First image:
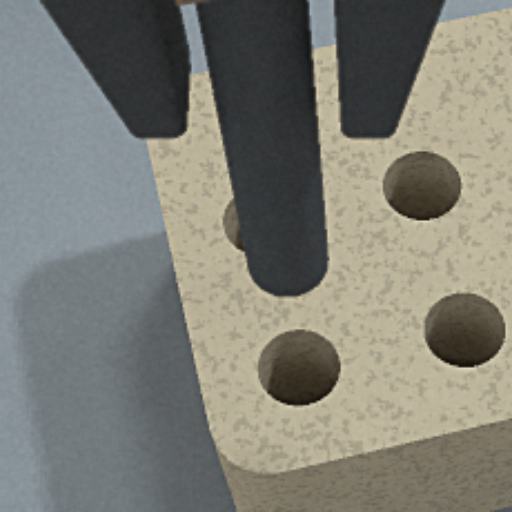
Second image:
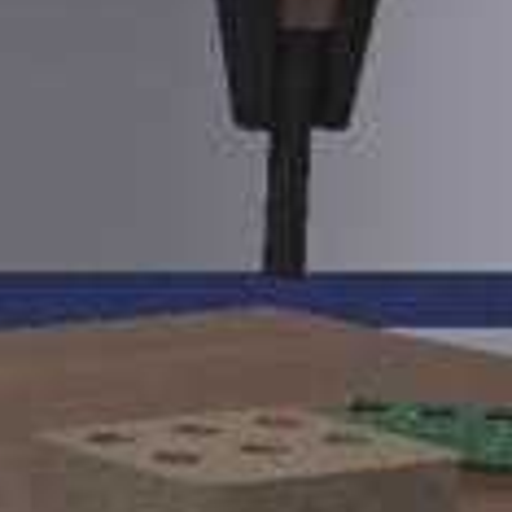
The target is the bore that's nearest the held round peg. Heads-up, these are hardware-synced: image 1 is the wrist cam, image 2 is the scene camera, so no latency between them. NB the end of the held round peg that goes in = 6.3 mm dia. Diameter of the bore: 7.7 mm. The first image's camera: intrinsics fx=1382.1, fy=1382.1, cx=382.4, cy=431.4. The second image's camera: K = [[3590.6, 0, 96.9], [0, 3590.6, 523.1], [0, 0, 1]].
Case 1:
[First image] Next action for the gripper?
It's lined up and straight, so guide it straight in.
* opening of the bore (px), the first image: (299, 367)
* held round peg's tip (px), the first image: (288, 260)
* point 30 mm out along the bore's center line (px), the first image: (275, 204)
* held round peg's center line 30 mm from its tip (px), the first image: (254, 16)
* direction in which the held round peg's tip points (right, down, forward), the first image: [0.00, 0.35, 0.94]
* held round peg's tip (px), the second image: (283, 276)
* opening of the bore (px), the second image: (279, 421)
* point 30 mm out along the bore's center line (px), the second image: (289, 223)
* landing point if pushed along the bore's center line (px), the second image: (276, 421)
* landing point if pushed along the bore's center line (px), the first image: (303, 371)
